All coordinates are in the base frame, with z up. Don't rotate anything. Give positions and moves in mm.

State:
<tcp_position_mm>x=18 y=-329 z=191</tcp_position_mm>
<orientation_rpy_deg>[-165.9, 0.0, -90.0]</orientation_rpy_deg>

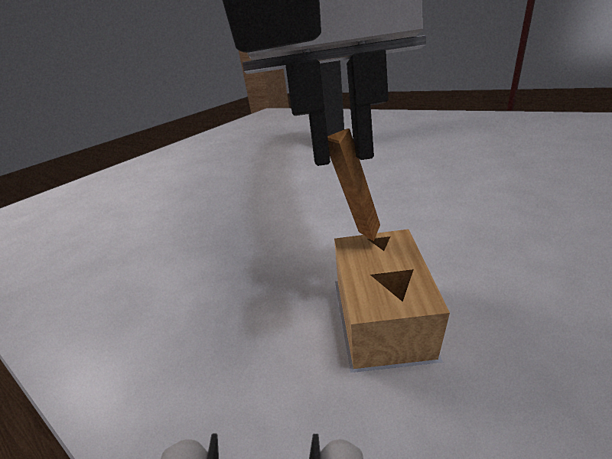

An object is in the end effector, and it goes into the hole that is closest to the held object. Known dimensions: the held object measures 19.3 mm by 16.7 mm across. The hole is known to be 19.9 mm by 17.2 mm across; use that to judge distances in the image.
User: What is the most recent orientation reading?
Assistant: [-165.9, 0.0, -90.0]
